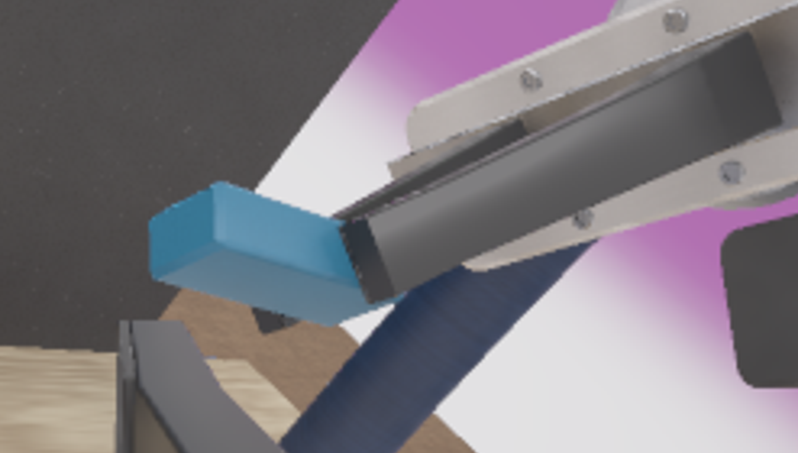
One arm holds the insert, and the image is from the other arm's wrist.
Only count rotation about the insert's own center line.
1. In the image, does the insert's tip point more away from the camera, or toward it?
toward
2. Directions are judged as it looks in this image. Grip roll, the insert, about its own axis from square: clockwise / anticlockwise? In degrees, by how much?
anticlockwise, 4 deg
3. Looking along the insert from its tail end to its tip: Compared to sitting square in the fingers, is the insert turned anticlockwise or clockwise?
clockwise
